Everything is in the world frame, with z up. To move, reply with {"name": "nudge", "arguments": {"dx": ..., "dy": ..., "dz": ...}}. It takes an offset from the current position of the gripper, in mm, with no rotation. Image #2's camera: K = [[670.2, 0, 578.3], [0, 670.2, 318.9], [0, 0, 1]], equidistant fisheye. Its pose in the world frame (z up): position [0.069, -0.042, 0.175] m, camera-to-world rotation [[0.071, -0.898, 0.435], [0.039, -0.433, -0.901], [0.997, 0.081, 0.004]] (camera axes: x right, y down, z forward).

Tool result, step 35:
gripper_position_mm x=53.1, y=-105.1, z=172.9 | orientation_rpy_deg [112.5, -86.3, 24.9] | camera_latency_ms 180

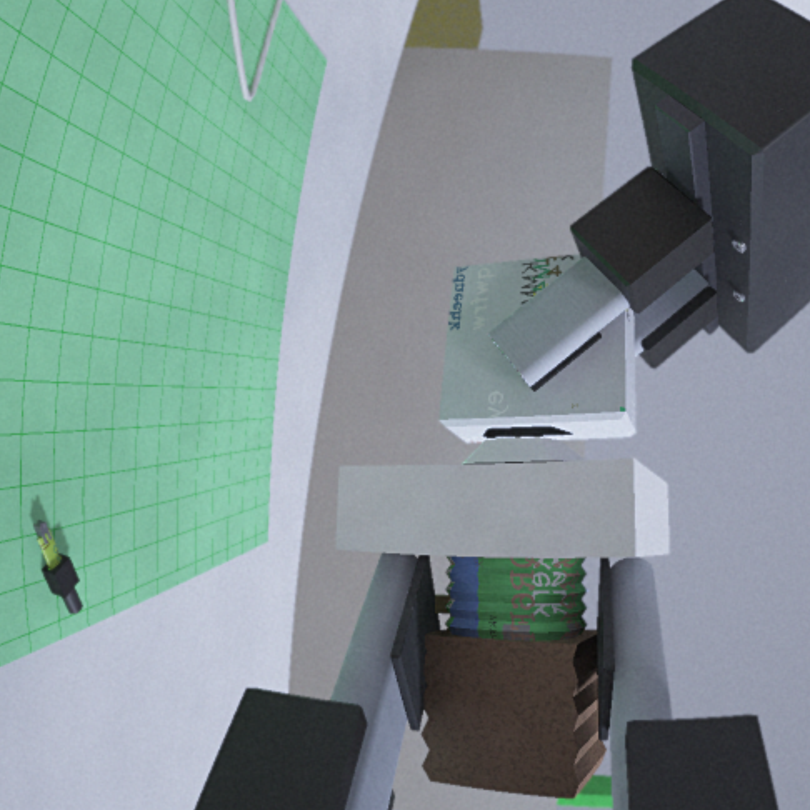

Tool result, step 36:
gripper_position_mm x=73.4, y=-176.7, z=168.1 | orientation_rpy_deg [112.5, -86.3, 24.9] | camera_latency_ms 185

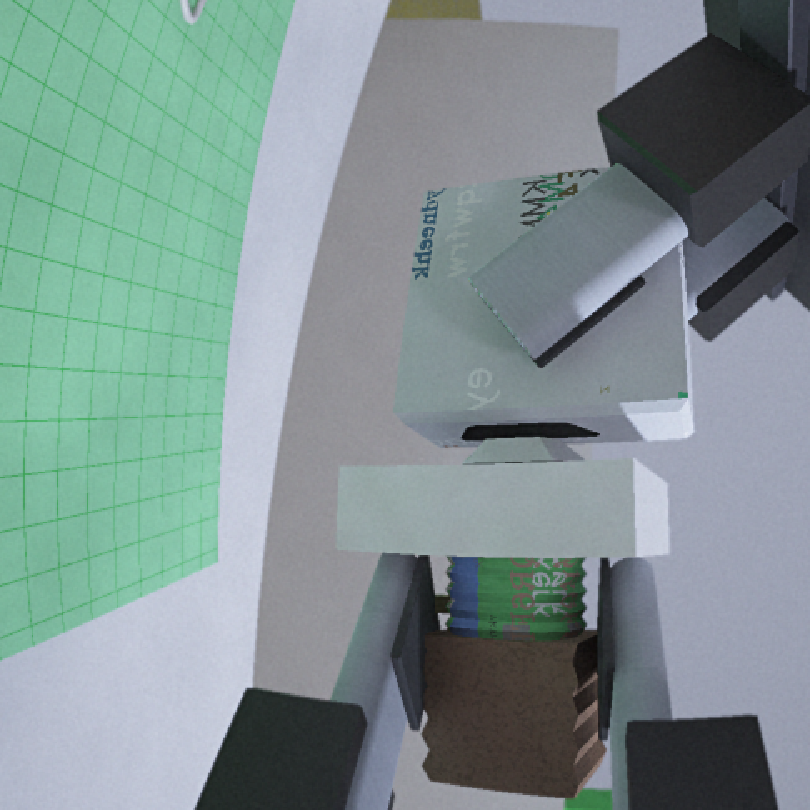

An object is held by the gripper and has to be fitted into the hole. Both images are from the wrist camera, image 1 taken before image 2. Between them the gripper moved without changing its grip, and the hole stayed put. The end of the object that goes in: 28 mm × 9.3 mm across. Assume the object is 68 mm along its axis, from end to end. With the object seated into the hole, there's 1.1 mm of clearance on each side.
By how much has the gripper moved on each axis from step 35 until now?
x=20.3, y=-71.6, z=-4.8
